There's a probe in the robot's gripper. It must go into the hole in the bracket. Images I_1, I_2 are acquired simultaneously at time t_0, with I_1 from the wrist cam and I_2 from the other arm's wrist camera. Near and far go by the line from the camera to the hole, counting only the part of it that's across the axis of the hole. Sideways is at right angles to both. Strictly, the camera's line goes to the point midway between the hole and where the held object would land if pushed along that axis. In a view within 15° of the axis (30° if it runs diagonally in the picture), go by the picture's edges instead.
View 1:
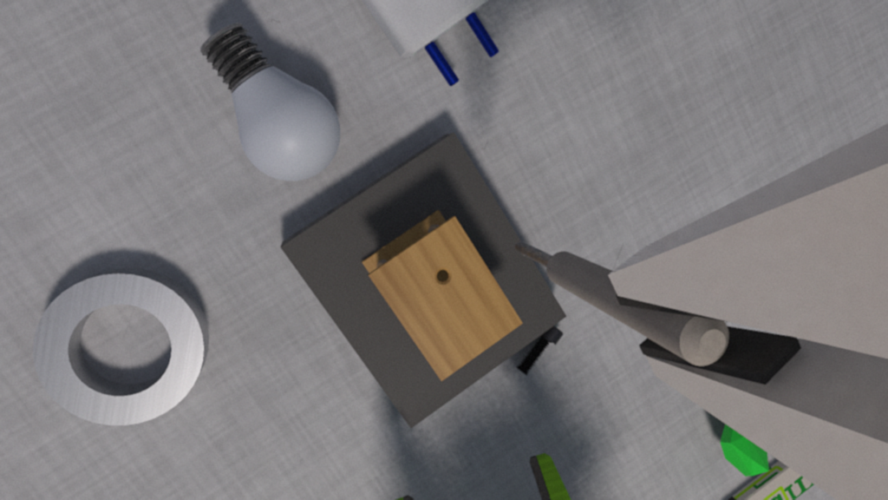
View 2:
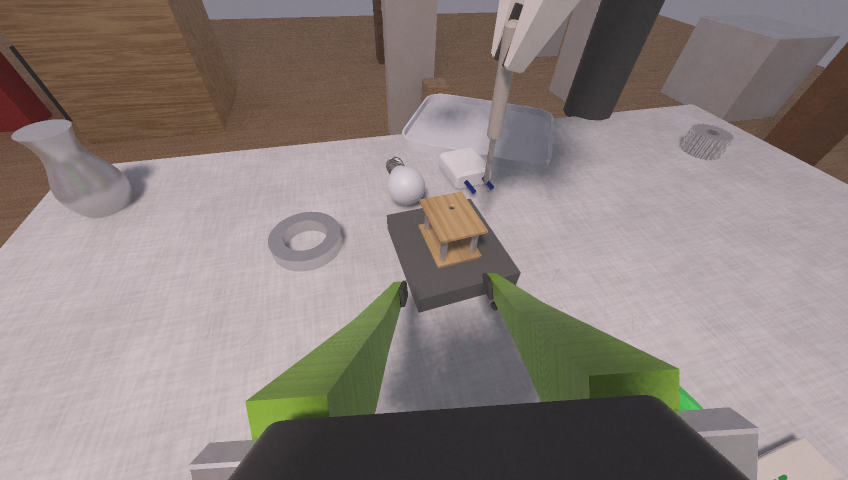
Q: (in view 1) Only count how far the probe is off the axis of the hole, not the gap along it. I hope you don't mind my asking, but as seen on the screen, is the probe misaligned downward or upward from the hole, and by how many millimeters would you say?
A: Upward, 20.4 mm
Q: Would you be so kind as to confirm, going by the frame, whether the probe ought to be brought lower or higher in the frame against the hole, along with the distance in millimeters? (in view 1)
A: Lower, 20.4 mm
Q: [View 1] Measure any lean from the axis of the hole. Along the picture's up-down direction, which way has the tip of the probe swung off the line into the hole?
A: Upward
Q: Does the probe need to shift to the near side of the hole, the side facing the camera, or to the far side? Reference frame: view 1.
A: near
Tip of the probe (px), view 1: (515, 244)
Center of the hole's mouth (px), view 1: (443, 276)
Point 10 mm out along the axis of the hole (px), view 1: (450, 282)
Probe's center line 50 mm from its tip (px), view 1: (582, 278)
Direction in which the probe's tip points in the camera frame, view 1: [-0.19, -0.14, 0.97]
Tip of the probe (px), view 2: (484, 185)
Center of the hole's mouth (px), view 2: (451, 206)
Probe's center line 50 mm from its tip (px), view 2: (497, 116)
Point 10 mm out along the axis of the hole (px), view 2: (453, 195)
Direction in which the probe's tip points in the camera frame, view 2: [0.00, 0.68, 0.73]
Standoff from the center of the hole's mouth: 14.1 mm
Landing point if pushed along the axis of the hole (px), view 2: (481, 201)
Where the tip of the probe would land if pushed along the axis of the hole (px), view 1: (501, 238)
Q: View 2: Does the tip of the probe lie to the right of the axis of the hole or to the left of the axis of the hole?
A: Right
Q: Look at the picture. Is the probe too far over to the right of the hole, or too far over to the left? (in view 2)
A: right
